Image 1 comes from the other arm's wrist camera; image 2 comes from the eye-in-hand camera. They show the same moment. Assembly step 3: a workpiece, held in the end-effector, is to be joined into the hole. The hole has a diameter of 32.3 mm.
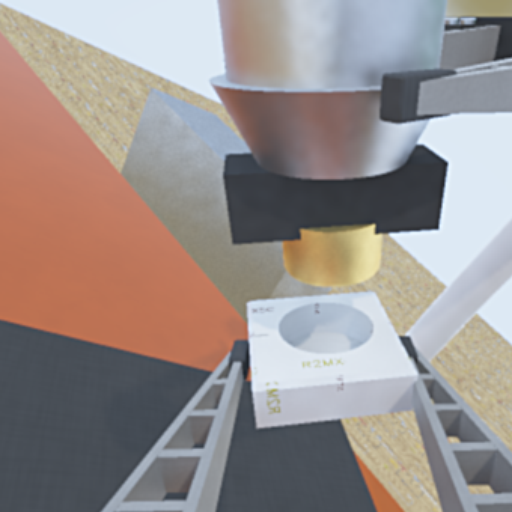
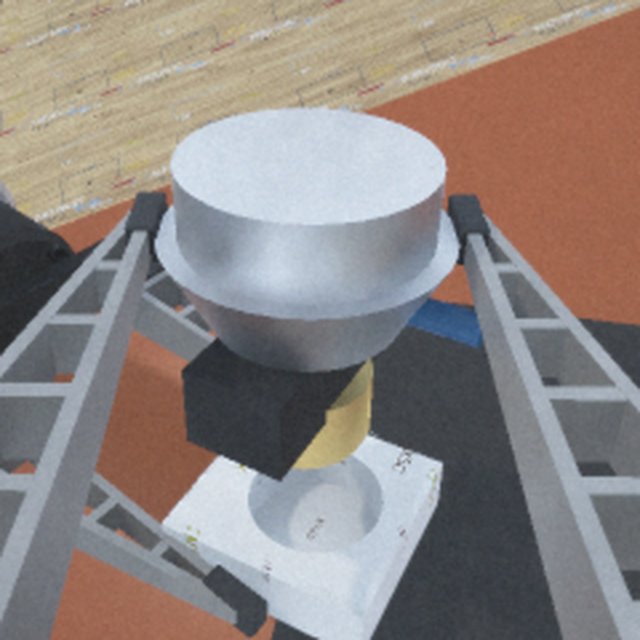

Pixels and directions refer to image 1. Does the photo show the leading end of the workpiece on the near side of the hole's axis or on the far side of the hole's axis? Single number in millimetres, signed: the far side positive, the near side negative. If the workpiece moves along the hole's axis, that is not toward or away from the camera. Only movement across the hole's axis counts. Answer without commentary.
-2.4
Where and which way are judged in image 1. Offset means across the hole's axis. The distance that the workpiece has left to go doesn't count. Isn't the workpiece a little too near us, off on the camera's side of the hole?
Yes
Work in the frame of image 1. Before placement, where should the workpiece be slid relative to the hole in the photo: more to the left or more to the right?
It should be slid more to the left.
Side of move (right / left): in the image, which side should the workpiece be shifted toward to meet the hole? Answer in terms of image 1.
Left
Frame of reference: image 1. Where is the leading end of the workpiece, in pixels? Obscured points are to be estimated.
(331, 265)
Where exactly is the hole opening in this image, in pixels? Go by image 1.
(325, 326)
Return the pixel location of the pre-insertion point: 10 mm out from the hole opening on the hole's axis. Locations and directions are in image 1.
(326, 300)
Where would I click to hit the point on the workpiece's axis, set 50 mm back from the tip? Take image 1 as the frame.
(331, 71)
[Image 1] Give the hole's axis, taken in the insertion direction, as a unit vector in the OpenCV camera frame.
[0.01, 0.80, 0.60]
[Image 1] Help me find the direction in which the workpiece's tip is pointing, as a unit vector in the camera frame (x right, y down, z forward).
[0.02, 0.80, 0.60]
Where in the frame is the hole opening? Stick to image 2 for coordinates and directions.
(315, 496)
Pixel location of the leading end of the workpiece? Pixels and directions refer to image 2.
(304, 423)
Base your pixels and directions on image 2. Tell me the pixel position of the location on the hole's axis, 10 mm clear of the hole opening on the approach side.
(316, 466)
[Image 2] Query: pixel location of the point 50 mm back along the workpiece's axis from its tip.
(307, 227)
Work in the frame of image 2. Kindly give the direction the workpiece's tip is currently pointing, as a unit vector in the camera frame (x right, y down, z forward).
[-0.02, 0.85, 0.52]
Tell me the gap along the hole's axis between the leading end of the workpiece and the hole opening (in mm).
23.3 mm
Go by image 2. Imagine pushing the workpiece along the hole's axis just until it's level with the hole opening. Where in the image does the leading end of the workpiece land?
(303, 495)
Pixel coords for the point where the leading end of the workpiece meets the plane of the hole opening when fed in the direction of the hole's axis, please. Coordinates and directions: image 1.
(331, 330)
